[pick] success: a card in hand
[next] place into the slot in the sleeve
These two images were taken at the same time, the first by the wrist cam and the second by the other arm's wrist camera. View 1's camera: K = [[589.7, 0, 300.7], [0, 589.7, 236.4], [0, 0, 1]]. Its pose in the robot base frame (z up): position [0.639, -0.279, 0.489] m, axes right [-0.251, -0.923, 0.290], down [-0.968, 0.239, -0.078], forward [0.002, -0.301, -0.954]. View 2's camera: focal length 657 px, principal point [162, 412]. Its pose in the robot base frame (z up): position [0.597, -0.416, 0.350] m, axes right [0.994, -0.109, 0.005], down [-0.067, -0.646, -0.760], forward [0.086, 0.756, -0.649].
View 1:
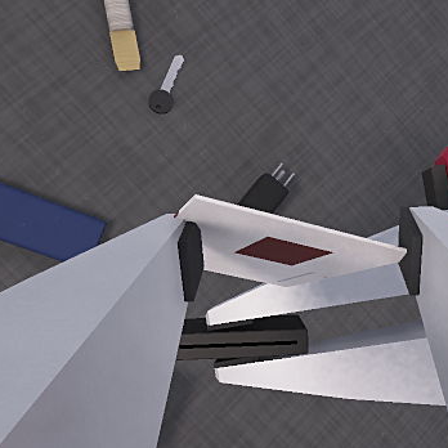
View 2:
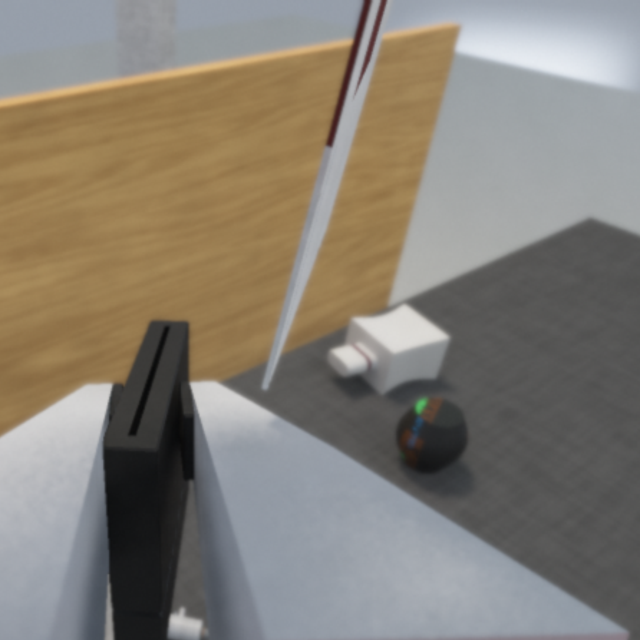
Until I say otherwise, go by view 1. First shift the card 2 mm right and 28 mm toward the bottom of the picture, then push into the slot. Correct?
Not yet. Swing the card's back end 19° left and 8° toward the bottom of the picture, pivoting on its tip. Turn it 13° counterclockwise, as seen from its back end. Then make that move, and push it straight in.
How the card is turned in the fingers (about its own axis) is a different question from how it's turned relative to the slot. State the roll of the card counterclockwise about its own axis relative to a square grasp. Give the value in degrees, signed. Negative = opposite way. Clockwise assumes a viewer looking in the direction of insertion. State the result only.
-11
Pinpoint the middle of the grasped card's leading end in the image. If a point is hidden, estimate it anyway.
[215, 270]
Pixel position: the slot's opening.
[223, 345]
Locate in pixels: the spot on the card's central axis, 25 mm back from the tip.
[235, 262]
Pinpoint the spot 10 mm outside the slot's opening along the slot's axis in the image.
[222, 349]
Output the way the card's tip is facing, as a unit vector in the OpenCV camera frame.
[-0.39, 0.16, 0.91]
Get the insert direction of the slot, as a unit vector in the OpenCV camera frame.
[-0.07, 0.02, 1.00]
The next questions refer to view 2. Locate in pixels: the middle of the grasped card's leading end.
[298, 298]
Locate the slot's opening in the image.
[153, 370]
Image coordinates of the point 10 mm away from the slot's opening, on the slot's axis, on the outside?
[151, 324]
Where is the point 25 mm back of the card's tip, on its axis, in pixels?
[332, 176]
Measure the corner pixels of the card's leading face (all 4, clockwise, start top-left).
[321, 232], [325, 233], [268, 385], [263, 384]
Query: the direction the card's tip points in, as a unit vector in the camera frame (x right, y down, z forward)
[-0.07, 0.68, 0.73]
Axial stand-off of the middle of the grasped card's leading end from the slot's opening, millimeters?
15 mm
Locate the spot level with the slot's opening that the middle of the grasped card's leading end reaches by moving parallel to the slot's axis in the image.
[292, 372]
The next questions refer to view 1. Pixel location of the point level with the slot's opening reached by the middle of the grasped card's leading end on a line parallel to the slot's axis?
[218, 269]
